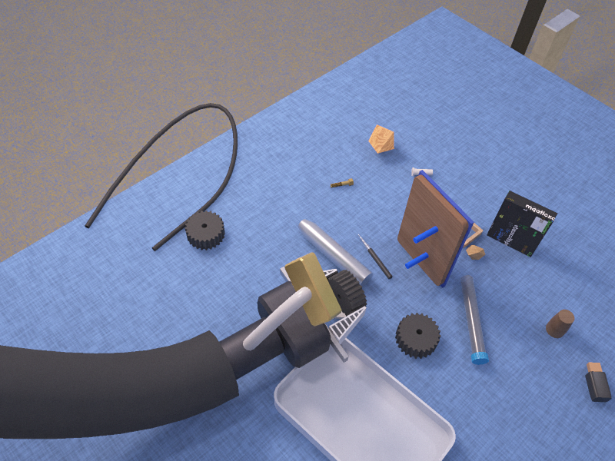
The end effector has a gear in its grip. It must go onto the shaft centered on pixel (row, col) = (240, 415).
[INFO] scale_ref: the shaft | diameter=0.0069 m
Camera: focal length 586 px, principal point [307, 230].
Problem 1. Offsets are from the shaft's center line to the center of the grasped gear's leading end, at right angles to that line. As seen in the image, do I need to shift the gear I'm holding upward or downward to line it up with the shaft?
upward

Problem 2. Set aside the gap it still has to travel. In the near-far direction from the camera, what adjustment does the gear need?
Move it nearer the camera.

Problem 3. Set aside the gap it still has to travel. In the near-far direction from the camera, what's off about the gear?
It's too far from the camera.
